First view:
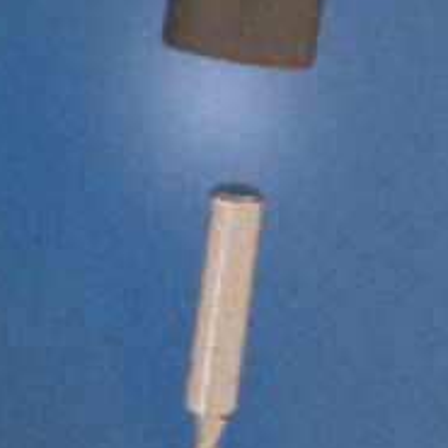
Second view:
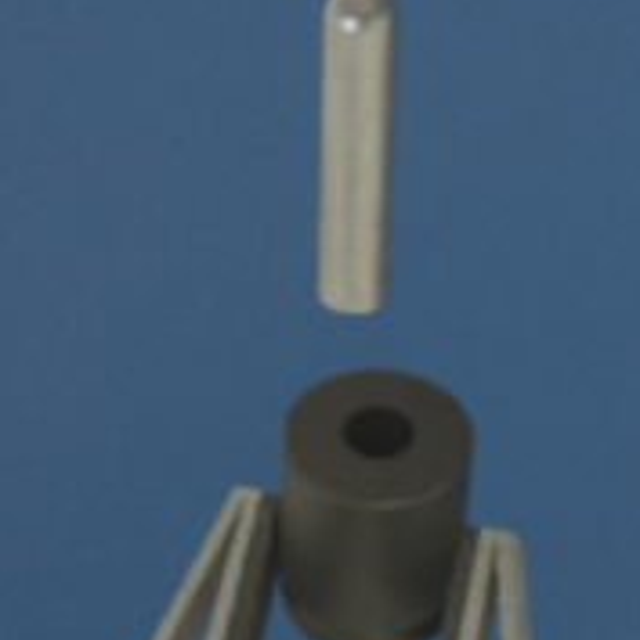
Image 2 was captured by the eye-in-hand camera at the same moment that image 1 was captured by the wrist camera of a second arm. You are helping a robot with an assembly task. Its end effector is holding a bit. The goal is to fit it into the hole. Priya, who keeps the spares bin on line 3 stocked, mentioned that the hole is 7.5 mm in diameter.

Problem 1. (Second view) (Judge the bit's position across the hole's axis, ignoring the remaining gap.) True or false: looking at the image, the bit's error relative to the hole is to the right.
False
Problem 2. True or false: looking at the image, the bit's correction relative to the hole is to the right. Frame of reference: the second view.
True
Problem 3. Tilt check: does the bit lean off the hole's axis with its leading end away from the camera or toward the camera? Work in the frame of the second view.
toward
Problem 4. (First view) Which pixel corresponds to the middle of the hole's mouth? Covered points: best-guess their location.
(237, 54)
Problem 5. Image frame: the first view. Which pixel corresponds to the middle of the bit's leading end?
(237, 189)
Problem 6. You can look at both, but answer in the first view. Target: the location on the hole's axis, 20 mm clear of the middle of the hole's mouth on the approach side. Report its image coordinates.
(212, 204)
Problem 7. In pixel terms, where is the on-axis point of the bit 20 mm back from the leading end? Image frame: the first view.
(219, 331)
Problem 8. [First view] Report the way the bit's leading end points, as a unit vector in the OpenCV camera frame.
[0.14, -0.97, -0.19]
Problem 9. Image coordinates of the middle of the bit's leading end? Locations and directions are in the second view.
(353, 297)
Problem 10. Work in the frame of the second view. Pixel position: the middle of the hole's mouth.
(378, 432)
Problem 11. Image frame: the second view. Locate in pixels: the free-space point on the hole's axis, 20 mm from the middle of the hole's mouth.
(386, 277)
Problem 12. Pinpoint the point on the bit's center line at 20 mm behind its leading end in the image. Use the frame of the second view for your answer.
(359, 116)
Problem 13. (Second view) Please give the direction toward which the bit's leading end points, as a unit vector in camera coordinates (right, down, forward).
[-0.05, 0.91, 0.40]
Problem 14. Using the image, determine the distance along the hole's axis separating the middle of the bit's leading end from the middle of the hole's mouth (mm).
17
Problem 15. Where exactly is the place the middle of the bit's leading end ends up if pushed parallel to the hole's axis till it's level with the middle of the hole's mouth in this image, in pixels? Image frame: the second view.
(348, 429)
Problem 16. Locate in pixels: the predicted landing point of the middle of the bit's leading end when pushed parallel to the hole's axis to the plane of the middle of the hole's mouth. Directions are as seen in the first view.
(259, 59)
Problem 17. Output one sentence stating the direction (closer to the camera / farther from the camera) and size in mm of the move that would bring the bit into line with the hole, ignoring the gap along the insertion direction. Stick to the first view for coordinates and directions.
Move it 1 mm farther from the camera.
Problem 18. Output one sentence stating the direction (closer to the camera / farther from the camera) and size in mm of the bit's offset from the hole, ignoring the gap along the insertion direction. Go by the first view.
The bit is 1 mm closer to the camera.
